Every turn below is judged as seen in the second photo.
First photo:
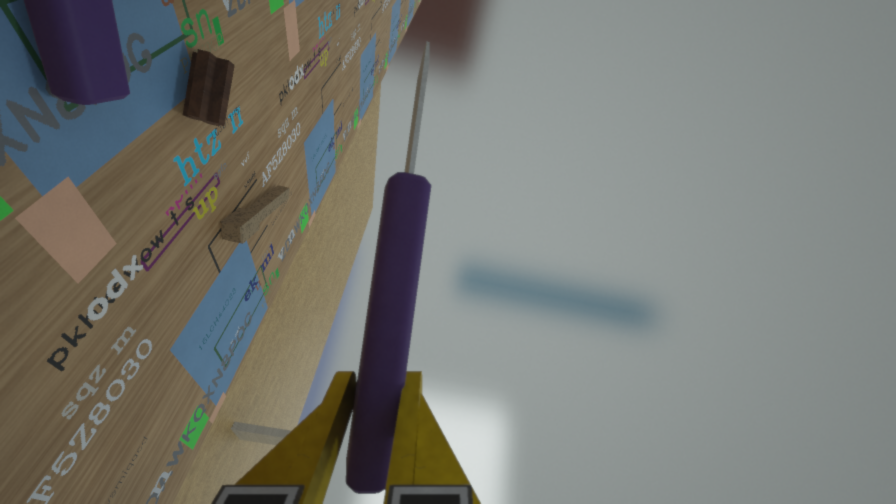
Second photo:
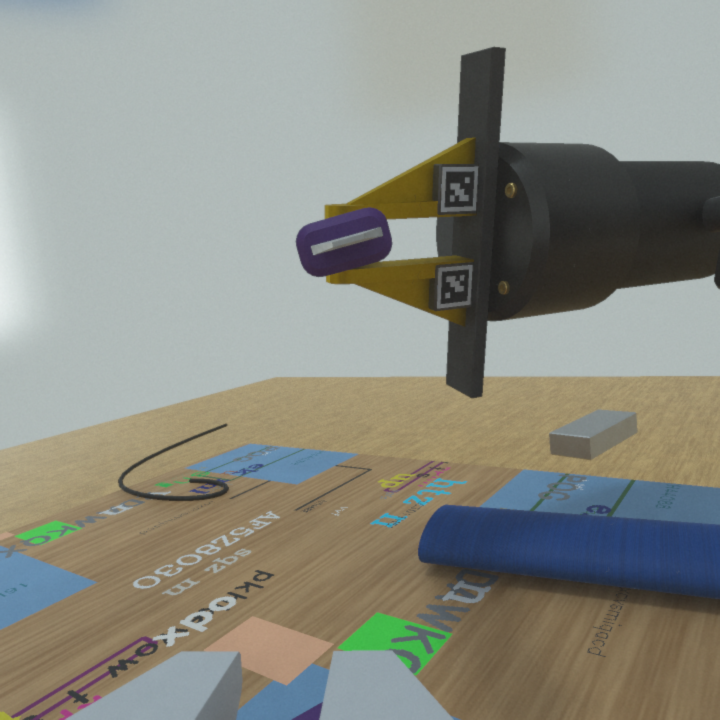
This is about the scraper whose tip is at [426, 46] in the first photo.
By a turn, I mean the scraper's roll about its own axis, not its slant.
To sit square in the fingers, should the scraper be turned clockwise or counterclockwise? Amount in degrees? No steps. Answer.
Clockwise, 15°
